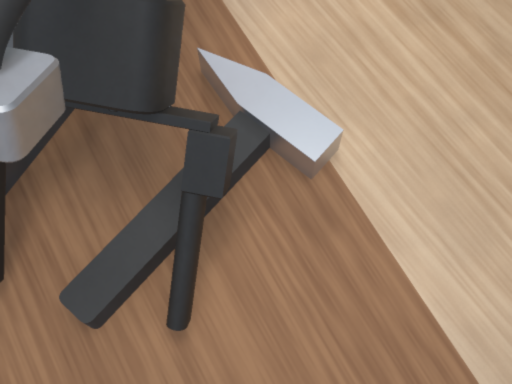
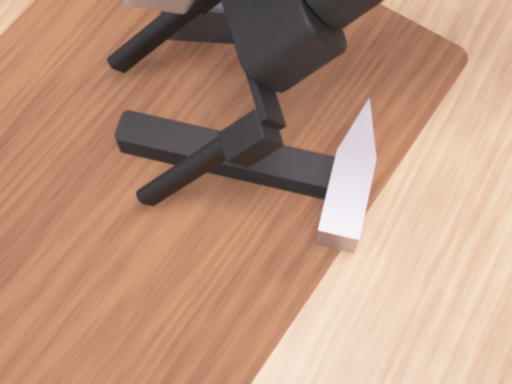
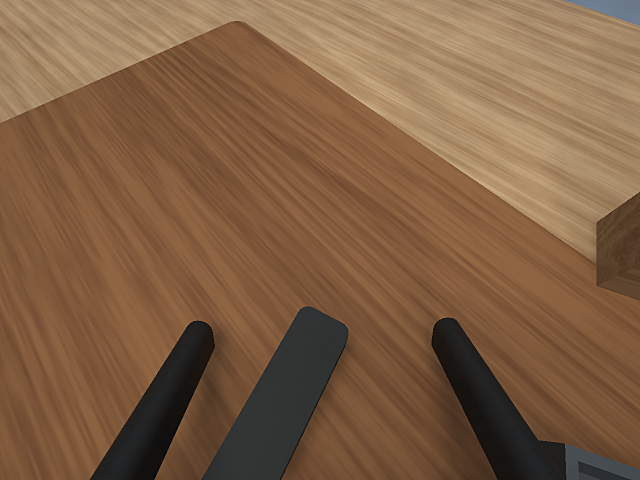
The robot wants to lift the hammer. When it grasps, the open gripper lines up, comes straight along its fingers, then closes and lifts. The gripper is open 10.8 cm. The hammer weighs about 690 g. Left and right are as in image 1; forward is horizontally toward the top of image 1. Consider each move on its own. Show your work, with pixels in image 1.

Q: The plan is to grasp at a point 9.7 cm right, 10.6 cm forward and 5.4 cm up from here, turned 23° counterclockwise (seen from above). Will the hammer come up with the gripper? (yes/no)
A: Open fingertips: [149, 120] and [329, 86]
Their height above the table: 6.9 cm
Way in: clear.
Between the pads: nothing. They close 4.1 cm to the side of it.
Answer: no

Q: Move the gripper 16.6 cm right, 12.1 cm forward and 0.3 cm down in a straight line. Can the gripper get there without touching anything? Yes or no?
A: Path of the gripper's tip: [82, 301] to [344, 125]
Height above the table: 1.5 cm to 1.2 cm
After 15.1 cm, a finger hits the hammer at [199, 155].
Answer: No
